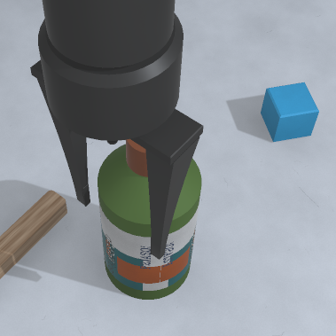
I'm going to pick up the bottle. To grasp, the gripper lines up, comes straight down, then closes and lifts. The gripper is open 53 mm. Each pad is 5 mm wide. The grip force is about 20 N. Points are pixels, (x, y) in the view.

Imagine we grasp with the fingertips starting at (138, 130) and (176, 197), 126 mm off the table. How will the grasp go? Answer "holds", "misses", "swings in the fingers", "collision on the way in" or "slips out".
holds
